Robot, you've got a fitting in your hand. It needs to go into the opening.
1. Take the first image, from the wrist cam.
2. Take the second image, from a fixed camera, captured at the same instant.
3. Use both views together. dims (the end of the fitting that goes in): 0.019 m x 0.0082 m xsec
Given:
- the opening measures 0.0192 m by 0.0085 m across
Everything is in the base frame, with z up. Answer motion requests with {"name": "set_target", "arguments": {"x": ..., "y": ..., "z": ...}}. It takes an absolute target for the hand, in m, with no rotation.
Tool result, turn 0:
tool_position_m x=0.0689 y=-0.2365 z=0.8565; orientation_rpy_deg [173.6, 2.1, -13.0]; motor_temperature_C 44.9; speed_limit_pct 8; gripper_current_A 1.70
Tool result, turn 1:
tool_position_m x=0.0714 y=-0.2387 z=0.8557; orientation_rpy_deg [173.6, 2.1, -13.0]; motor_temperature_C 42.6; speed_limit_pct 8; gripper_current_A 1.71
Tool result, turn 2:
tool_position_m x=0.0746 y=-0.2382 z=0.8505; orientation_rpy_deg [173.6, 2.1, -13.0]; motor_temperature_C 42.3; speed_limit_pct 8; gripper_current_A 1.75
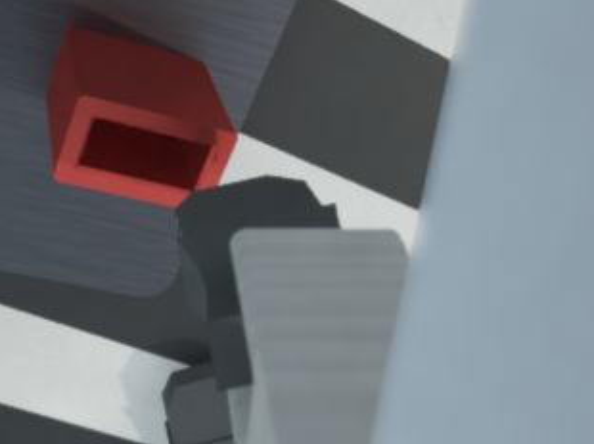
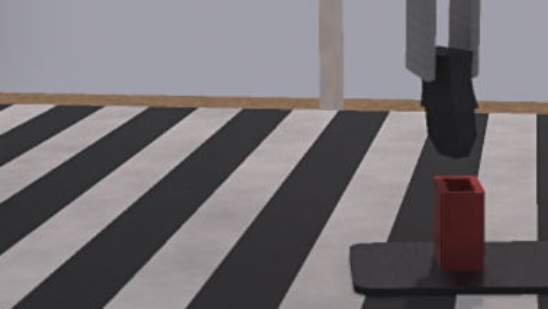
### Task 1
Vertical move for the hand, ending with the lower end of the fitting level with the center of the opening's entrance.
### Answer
{"name": "set_target", "arguments": {"x": 0.0746, "y": -0.2382, "z": 0.8429}}
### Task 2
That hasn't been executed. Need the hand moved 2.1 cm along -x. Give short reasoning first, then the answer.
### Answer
Now at x=0.0746 y=-0.2382 z=0.8505
Move by x=-0.0210 y=0.0000 z=0.0000
x: 0.0746 - 0.0210 = 0.0536
y: -0.2382 + 0.0000 = -0.2382
z: 0.8505 + 0.0000 = 0.8505
Answer: {"name": "set_target", "arguments": {"x": 0.0536, "y": -0.2382, "z": 0.8505}}
